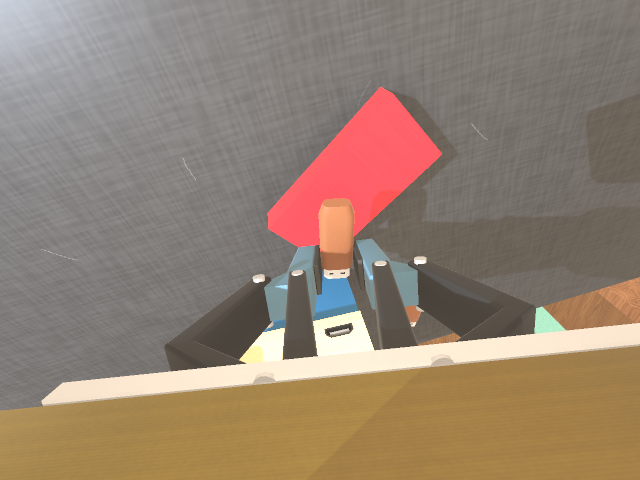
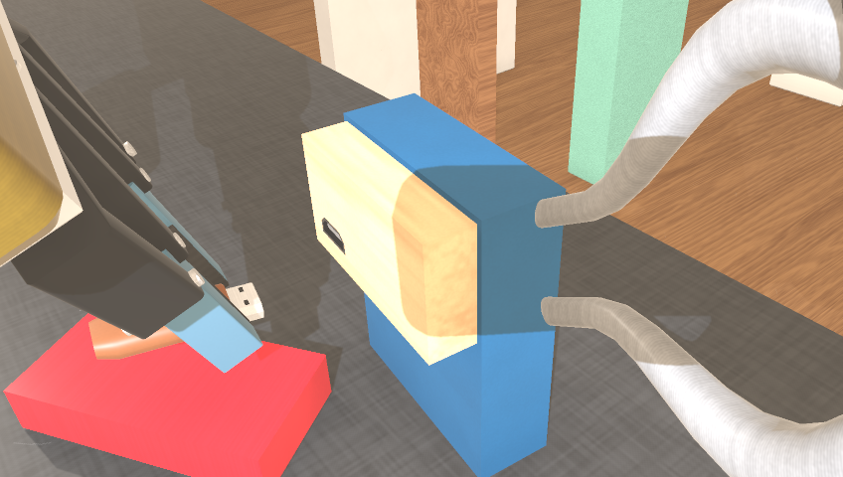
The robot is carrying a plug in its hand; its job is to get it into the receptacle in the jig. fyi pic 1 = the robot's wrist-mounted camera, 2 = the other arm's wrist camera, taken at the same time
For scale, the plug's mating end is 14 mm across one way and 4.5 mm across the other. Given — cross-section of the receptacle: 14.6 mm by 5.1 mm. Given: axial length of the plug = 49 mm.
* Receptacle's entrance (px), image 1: (339, 330)
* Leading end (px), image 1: (336, 275)
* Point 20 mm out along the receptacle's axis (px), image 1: (336, 307)
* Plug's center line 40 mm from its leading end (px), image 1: (336, 218)
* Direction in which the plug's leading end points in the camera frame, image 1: [0.03, 0.75, 0.66]
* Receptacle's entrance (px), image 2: (332, 234)
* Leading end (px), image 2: (257, 297)
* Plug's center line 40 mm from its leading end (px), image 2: (125, 332)
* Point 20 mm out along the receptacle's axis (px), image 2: (273, 255)
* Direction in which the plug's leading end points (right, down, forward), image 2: [0.89, -0.22, 0.39]
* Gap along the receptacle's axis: 26.4 mm
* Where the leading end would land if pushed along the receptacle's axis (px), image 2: (332, 269)
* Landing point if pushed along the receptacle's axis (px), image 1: (340, 306)
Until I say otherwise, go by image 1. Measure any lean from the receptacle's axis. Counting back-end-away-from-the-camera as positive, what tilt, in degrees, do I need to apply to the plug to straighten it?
4 degrees
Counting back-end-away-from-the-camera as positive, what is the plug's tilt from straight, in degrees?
-4 degrees
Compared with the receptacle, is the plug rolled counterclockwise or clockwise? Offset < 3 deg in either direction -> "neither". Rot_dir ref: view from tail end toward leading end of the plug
Clockwise
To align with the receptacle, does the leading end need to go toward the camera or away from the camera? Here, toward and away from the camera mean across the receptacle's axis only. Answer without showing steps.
Toward
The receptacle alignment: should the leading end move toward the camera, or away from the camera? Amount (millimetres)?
Toward, 17.2 mm
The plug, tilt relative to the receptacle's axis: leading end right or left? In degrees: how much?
Left, 5 deg
